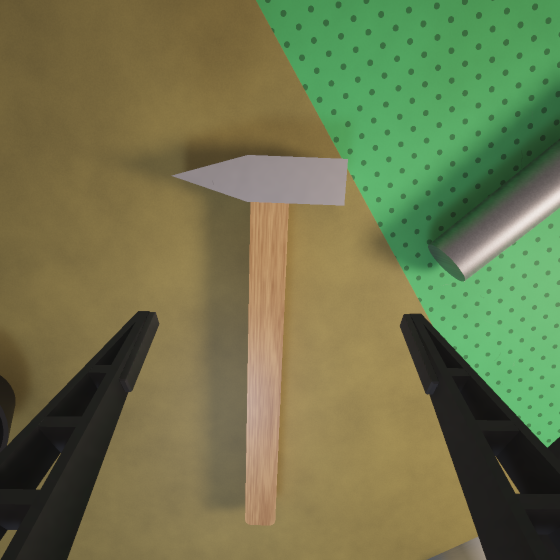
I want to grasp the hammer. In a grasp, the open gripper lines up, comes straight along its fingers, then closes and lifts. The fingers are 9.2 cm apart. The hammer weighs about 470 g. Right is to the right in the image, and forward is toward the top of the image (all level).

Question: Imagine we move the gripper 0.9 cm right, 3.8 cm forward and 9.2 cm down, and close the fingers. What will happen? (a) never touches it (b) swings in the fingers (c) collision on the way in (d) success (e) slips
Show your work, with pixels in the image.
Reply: Open fingertips: [221, 210] and [368, 211]
Their height above the table: 1.3 cm
Way in: clear.
The fingers overlap it by 0.9 cm from their tips.
Width at the pads: 2.3 cm
Once gripped, the pads press on it head-on.
Weight: about 470 g
Center of mass: [274, 212]
The pads can hold that.
Answer: d

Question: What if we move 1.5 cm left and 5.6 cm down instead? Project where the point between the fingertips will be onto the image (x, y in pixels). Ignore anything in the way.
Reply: [252, 283]

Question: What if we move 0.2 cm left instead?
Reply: [275, 318]
